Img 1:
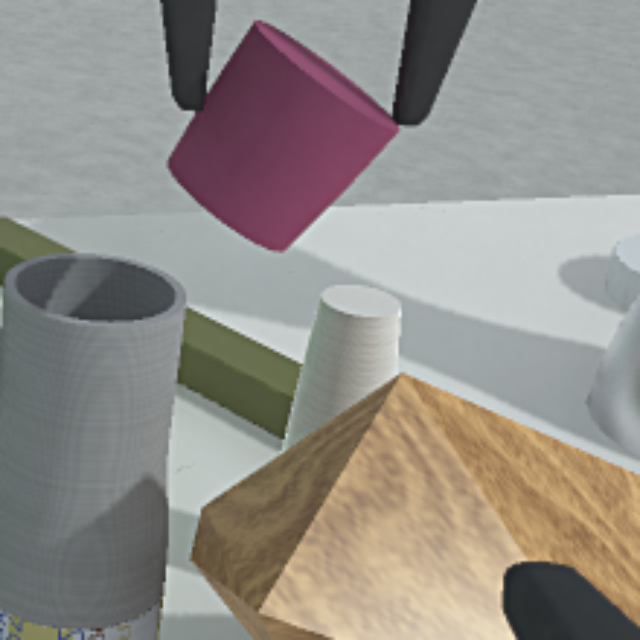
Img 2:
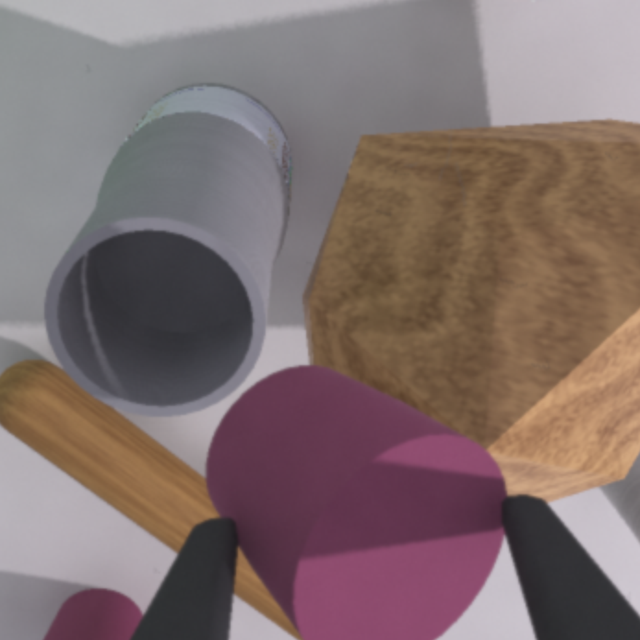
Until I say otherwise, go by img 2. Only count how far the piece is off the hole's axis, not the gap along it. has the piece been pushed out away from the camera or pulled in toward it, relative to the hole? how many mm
pushed out away from the camera, 5 mm
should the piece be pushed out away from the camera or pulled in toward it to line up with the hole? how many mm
pulled in toward the camera, 5 mm
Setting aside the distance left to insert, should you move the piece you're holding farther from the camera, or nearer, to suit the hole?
Nearer
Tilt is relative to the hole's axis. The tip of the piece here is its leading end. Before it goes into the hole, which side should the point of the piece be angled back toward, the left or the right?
It should be angled back toward the right.
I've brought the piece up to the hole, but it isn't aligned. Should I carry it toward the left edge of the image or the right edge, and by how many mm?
The left edge, 19 mm
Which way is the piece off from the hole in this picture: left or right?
right
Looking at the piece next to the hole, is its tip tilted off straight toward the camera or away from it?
Its tip is tilted off away from the camera.
